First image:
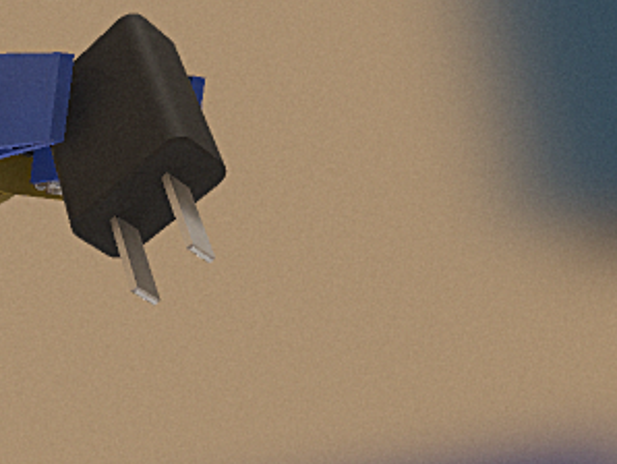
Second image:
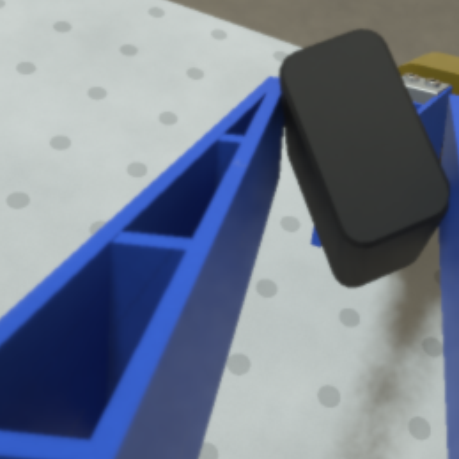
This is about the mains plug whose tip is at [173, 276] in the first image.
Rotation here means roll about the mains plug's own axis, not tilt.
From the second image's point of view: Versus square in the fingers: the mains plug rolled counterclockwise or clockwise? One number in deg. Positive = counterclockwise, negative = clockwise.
28
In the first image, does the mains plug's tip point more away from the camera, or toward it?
toward
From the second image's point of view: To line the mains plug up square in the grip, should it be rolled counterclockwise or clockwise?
clockwise
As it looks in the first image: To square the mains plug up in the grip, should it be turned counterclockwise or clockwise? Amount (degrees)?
counterclockwise, 28°
